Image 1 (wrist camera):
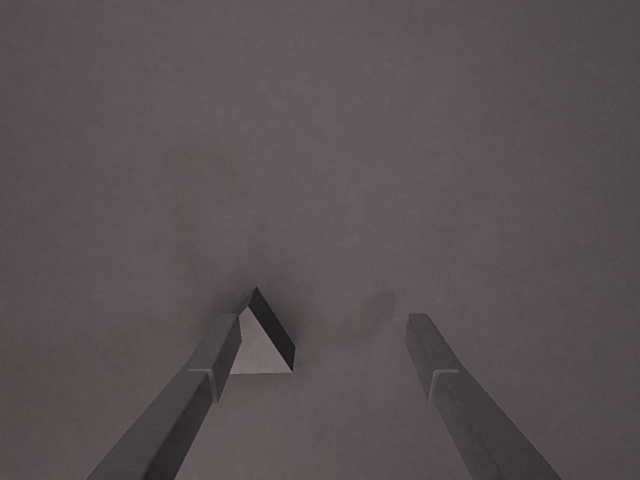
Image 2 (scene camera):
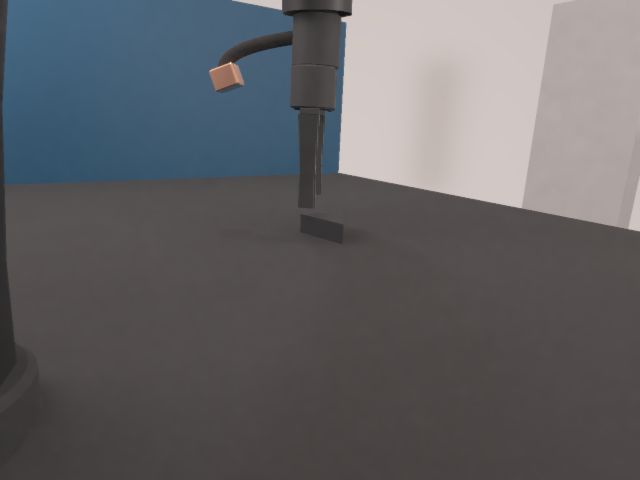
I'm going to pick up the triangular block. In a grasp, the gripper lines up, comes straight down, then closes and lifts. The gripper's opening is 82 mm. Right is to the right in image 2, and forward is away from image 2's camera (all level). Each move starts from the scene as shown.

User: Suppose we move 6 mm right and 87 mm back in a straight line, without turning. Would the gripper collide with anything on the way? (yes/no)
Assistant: no

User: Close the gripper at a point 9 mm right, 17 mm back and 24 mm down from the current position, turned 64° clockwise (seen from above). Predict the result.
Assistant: The fingers miss it, and close on air.

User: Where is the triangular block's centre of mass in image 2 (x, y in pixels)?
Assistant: (328, 225)

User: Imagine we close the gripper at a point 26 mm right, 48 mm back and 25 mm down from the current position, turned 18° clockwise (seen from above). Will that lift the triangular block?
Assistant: Yes

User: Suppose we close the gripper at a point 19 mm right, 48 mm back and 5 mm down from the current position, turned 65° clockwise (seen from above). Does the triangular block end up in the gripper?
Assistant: No.

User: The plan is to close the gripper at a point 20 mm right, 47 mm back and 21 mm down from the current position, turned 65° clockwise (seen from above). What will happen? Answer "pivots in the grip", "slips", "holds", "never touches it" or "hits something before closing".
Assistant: holds

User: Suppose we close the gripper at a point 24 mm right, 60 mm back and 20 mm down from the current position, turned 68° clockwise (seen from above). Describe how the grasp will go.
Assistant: It's held firmly, and lifts cleanly.

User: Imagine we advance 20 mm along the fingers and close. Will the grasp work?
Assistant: No.

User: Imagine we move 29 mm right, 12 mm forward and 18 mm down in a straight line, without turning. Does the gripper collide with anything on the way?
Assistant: Yes.

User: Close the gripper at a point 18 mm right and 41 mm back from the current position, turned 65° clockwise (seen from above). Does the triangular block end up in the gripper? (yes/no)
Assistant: no

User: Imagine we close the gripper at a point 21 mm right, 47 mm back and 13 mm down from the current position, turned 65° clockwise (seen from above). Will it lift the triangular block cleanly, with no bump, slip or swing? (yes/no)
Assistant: yes

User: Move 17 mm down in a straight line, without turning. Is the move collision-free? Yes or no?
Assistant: No

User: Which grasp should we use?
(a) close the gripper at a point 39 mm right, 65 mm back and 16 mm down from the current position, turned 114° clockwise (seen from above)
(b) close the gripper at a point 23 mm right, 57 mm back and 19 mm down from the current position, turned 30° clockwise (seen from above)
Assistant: (b)

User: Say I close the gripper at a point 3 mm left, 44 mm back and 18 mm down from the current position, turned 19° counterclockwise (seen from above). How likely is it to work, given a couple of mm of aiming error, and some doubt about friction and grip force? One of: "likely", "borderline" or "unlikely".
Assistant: borderline

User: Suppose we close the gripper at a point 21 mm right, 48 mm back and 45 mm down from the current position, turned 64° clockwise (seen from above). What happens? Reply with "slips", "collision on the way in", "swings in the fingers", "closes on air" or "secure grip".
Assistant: collision on the way in
